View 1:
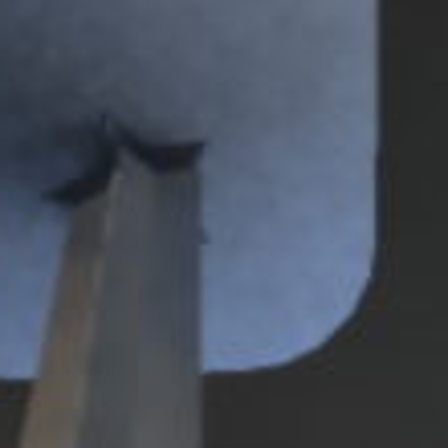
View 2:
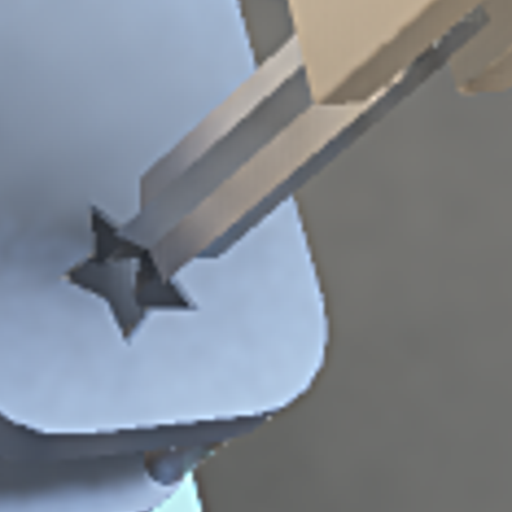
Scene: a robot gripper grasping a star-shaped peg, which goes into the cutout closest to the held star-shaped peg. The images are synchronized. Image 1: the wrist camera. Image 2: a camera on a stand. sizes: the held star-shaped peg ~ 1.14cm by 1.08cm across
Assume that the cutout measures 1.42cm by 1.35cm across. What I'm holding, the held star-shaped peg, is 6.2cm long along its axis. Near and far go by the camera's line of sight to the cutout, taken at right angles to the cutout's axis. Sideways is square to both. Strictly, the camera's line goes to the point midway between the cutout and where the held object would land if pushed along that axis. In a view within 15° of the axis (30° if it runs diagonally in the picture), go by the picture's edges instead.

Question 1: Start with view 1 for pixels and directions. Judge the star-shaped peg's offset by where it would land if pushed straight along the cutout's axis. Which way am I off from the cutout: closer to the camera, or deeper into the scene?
Closer to the camera.
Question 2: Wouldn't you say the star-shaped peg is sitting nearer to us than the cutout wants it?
Yes
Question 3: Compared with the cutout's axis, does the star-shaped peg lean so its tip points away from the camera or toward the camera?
toward
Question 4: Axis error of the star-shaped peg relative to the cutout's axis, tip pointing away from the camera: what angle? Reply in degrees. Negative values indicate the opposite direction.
-2
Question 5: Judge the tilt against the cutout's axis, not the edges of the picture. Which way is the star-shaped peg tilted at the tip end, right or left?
Right
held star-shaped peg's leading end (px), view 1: (143,209)
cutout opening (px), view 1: (134,194)
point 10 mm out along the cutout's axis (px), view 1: (139,229)
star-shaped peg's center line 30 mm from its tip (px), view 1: (127,368)
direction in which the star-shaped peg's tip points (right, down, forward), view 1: [0.00, -0.18, 0.98]
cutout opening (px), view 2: (130,272)
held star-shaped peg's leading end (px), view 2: (168,229)
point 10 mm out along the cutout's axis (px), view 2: (175,232)
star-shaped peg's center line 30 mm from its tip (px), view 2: (291,119)
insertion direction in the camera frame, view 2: [-0.56, 0.45, 0.69]
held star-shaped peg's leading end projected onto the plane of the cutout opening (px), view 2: (131,261)
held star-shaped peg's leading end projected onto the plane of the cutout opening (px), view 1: (139,181)
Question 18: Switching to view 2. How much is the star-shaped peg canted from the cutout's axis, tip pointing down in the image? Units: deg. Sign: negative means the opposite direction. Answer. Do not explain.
0
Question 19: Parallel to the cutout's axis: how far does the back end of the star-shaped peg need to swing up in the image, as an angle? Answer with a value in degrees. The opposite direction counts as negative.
0
